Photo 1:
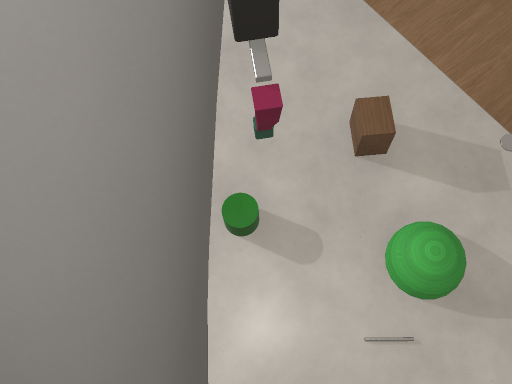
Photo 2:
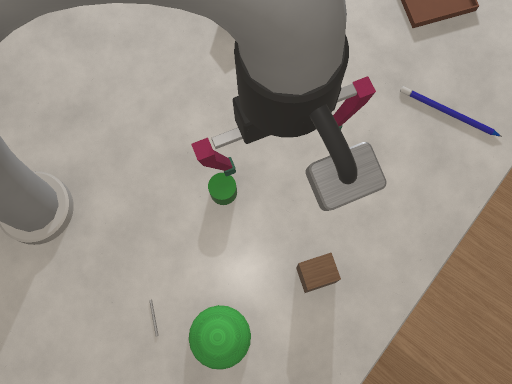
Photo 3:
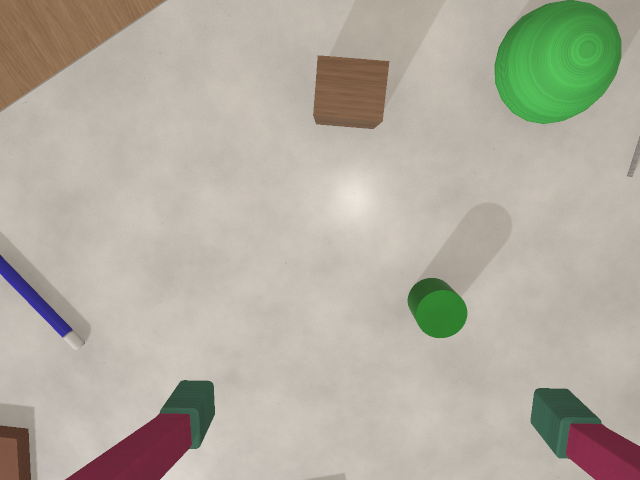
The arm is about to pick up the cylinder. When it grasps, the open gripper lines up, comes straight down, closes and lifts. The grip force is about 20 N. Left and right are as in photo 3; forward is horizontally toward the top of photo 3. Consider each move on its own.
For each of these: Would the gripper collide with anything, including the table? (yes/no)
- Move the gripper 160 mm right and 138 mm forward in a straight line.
no
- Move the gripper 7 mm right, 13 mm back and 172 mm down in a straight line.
yes
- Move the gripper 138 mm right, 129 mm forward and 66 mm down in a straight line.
no
